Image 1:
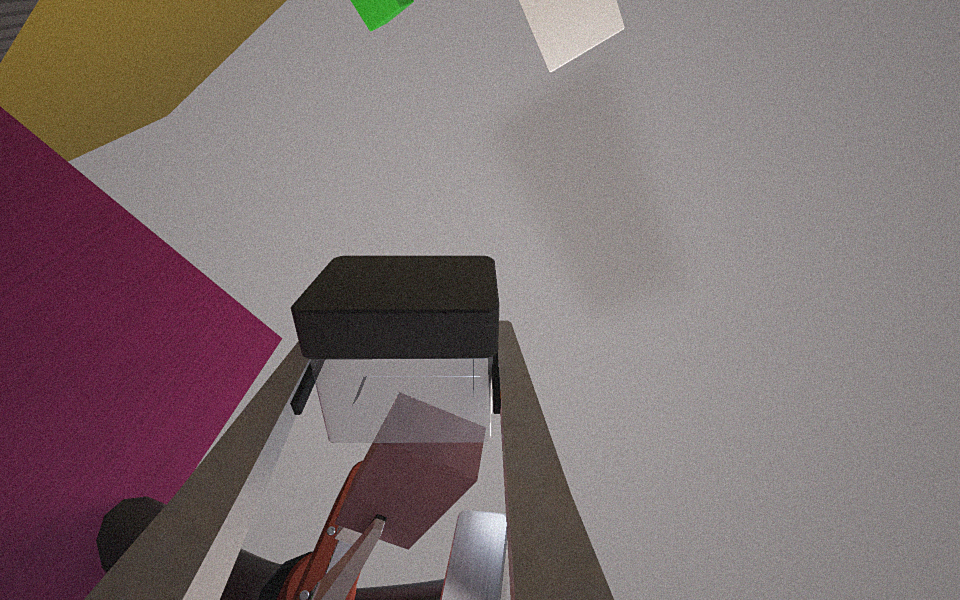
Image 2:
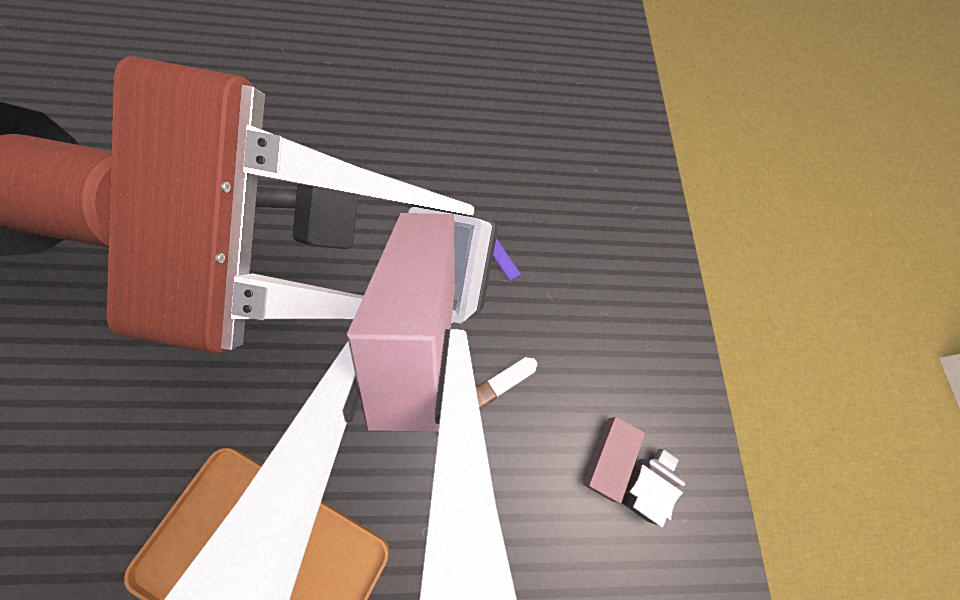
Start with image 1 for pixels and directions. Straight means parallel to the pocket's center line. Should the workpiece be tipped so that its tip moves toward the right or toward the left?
Its tip should move toward the left.
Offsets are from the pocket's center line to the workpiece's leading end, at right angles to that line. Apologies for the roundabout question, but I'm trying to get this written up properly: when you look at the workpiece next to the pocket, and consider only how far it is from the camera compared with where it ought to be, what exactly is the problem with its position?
It's too close to the camera
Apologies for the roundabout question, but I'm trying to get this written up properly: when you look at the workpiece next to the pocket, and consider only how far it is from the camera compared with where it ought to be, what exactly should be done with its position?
Move it farther from the camera
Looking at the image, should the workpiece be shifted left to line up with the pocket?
Yes
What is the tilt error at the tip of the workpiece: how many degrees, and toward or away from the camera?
18° toward the camera
